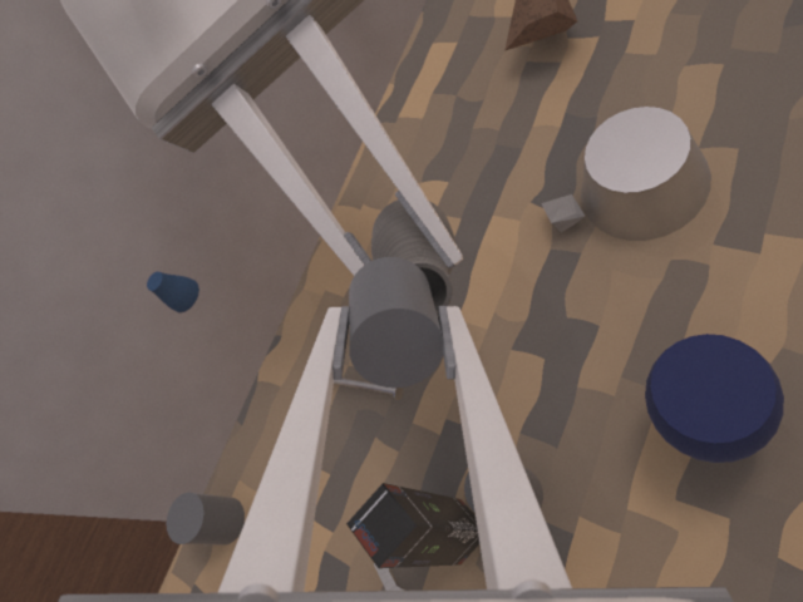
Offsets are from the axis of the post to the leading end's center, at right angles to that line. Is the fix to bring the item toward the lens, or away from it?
Away from the lens, 1.5 mm.
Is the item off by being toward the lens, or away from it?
Toward the lens, 1.5 mm.
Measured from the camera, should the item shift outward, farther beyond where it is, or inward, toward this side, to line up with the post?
Outward
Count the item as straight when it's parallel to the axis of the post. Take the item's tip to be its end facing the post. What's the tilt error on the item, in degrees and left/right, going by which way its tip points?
2° left
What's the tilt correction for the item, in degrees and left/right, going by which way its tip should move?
2° right
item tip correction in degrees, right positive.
2
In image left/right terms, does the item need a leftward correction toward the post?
No
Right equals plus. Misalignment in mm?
-9.7 mm
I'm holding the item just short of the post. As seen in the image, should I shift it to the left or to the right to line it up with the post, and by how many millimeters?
To the right, 9.7 mm
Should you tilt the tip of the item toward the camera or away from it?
away
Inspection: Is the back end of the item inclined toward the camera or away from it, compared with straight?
The back end is inclined 7° away from the camera.
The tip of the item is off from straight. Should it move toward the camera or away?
away
